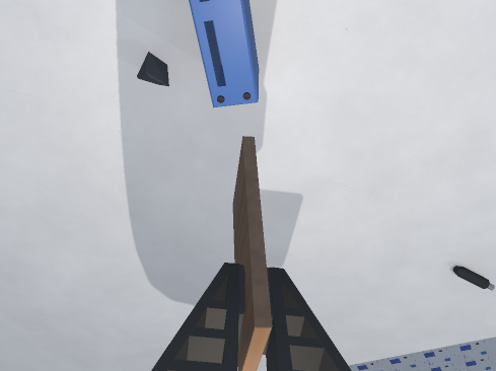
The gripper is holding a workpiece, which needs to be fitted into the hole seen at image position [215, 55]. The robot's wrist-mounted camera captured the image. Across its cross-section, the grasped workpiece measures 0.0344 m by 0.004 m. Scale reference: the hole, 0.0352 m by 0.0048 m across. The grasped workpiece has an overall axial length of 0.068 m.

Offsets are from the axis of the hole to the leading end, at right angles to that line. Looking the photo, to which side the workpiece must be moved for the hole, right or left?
Left

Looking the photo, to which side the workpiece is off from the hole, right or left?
Right

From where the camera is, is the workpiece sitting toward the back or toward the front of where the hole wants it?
back

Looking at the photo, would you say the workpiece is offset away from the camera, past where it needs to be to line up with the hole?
Yes

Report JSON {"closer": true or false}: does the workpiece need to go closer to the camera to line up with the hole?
{"closer": true}

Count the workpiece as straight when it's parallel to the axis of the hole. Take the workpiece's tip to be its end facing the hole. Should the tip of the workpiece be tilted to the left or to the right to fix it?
The tip should be tilted to the right.

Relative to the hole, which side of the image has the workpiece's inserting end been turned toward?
Left

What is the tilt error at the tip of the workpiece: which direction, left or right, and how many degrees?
Left, 5.2°

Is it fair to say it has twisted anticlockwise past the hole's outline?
No

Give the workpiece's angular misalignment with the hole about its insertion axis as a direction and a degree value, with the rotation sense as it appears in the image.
clockwise 15.5 deg

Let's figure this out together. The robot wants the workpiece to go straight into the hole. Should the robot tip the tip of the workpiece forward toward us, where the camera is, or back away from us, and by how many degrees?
Back away from us, 4.8 degrees.

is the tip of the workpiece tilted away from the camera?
no

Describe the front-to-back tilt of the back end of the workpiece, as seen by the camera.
Leaning away from the camera
